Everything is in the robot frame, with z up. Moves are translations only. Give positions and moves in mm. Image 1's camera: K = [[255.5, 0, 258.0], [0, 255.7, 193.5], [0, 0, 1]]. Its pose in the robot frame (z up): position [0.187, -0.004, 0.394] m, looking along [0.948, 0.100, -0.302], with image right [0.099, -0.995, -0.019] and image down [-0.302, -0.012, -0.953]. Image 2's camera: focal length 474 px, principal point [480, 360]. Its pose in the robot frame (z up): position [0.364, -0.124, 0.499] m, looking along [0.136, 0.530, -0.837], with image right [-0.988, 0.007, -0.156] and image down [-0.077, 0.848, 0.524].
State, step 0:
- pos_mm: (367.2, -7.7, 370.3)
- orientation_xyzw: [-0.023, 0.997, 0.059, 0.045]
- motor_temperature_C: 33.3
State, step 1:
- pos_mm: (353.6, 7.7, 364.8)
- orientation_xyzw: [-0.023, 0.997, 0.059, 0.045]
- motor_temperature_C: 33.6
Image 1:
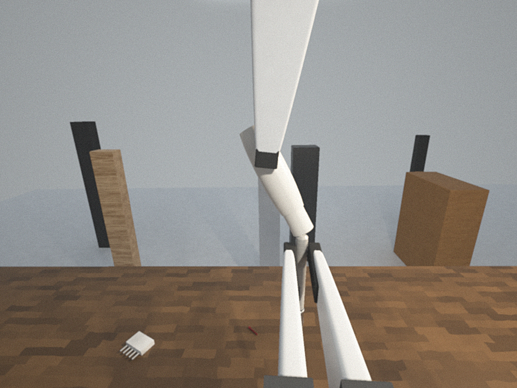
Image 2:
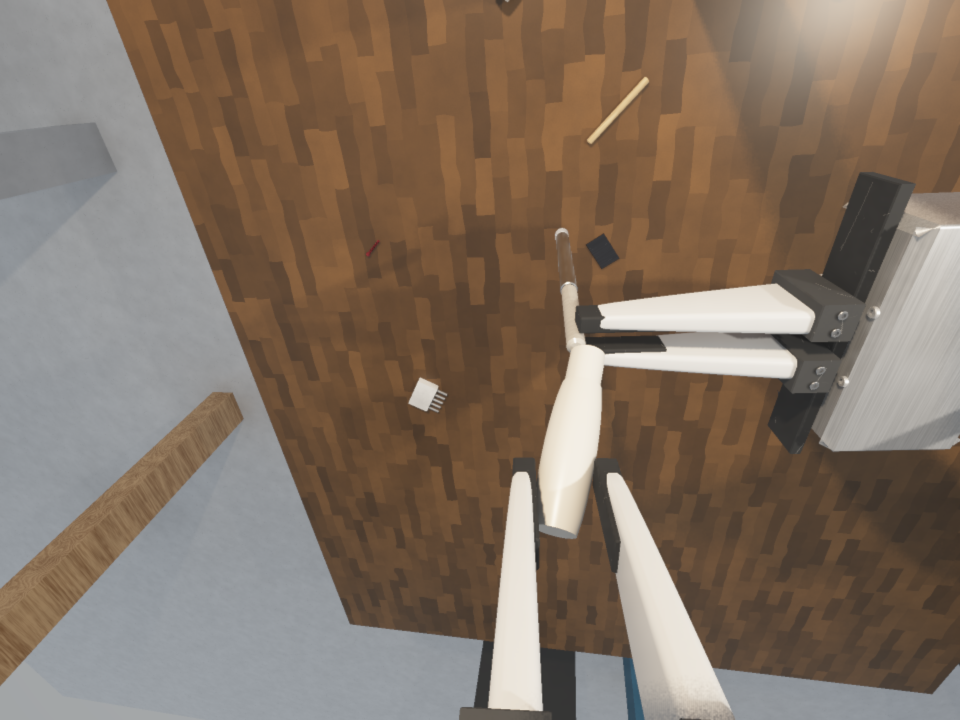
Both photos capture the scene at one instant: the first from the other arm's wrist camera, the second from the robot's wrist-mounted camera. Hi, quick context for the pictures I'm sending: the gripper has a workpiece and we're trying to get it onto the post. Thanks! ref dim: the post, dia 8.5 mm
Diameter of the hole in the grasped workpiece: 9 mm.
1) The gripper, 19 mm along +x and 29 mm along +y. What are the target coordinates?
(372.6, 36.7, 364.8)
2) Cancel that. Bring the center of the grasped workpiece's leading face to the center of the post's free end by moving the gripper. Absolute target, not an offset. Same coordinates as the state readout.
(358.4, 8.1, 359.6)
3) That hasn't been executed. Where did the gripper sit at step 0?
(367.2, -7.7, 370.3)
